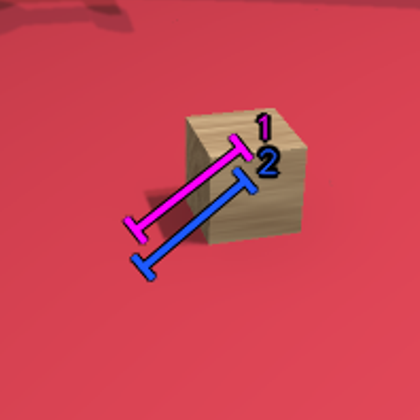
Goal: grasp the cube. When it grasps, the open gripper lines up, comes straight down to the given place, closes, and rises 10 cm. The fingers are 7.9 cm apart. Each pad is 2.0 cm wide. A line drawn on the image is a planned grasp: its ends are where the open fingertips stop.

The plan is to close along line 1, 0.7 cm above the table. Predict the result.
It slips out as the fingers close.
